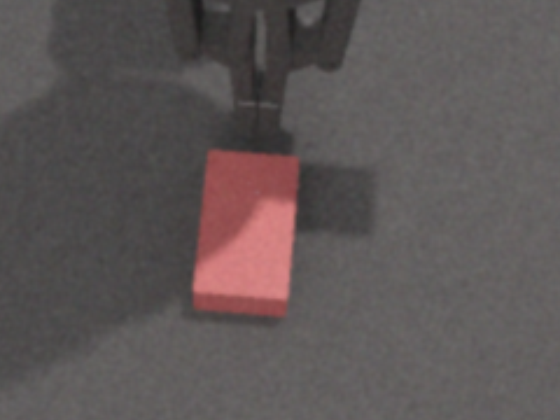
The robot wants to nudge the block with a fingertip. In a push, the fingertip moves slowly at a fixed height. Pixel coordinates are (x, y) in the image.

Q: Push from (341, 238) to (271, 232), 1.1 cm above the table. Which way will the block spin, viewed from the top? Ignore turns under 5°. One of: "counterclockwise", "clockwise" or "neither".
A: neither
